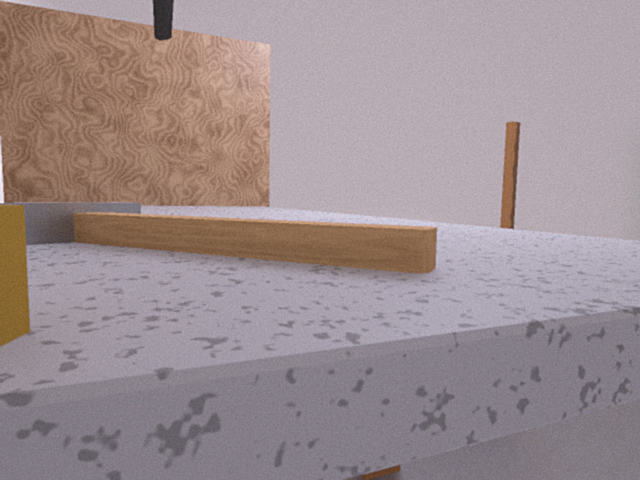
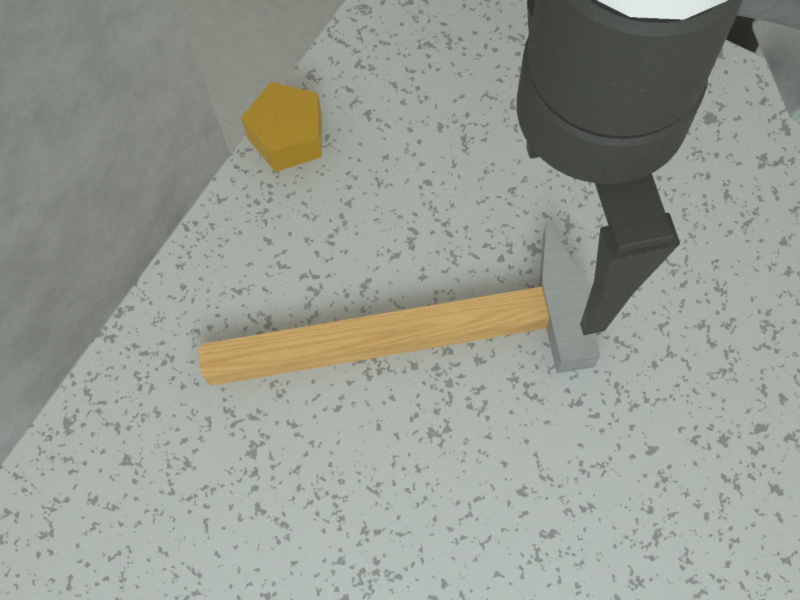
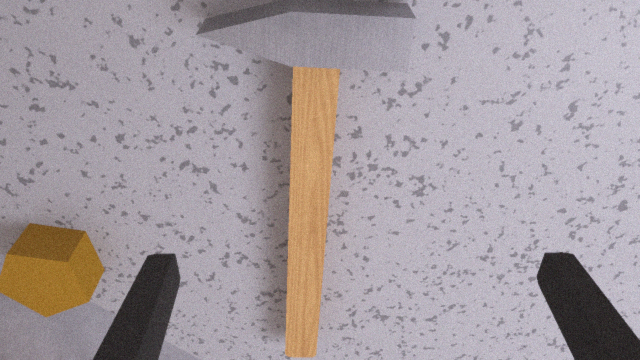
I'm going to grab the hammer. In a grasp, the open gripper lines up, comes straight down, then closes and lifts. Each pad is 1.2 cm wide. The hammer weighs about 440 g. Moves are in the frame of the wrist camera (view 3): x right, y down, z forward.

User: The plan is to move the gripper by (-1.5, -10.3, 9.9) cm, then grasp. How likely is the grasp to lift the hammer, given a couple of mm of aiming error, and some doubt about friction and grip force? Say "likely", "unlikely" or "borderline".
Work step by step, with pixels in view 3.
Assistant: Open fingertips: (207, 9) and (416, 9)
Their height above the table: 0.9 cm
Way in: a finger hits the hammer at (201, 33).
Answer: unlikely

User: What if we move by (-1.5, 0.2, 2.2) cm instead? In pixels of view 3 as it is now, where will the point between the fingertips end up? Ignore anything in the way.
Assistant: (305, 259)

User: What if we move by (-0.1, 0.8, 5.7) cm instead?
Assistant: (345, 261)
